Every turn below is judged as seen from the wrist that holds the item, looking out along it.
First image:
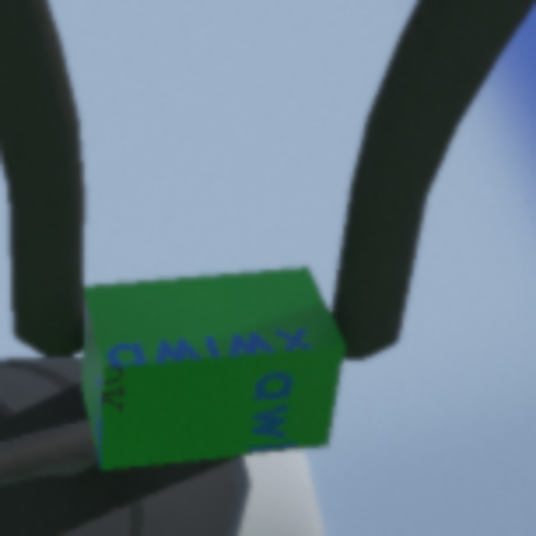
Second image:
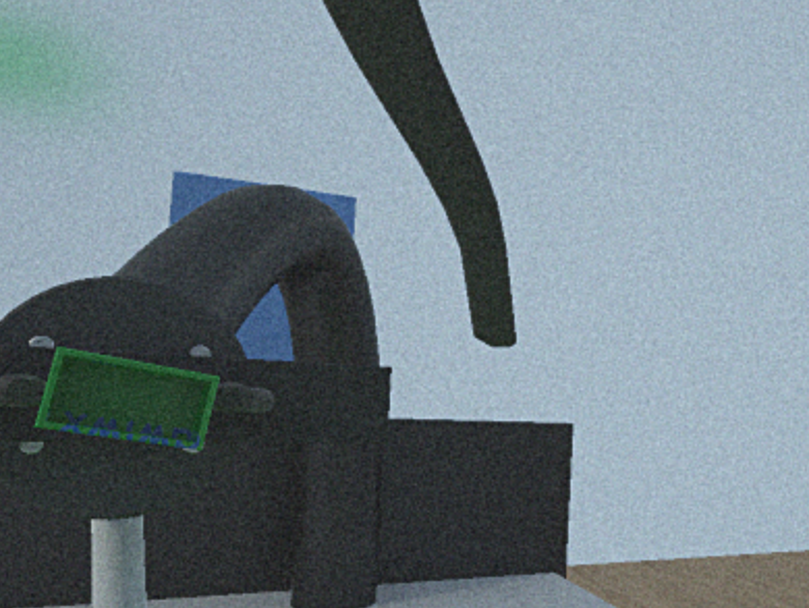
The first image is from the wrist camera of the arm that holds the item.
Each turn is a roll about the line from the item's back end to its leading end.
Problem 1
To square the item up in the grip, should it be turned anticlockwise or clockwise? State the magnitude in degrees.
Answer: Clockwise, 9°
